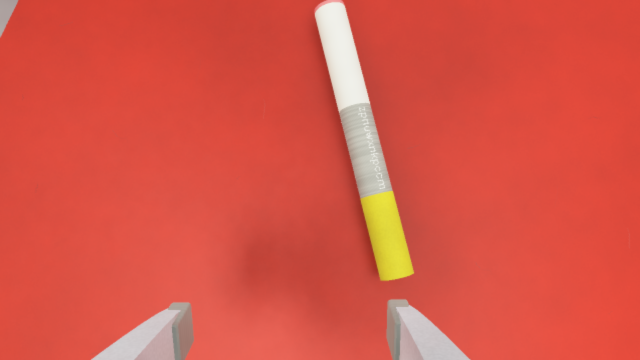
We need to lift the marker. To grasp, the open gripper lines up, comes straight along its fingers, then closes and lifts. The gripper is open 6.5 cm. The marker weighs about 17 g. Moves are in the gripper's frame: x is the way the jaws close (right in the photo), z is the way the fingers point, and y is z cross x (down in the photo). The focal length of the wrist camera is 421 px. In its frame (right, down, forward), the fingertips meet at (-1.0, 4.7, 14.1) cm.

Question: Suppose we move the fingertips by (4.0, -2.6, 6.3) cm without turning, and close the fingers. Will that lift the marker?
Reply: No

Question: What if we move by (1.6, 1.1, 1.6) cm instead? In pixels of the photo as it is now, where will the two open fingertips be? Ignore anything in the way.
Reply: (250, 324) and (421, 322)

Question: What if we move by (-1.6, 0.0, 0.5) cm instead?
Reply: (152, 315) and (339, 312)

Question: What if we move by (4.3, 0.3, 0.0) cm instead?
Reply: (320, 327) and (512, 325)

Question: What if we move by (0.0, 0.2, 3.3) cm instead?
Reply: (216, 283) and (373, 281)

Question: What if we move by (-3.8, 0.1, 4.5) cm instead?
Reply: (135, 269) and (283, 267)

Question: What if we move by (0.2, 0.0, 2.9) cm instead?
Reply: (218, 282) and (379, 280)

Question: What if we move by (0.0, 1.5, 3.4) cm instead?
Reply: (218, 311) and (373, 308)
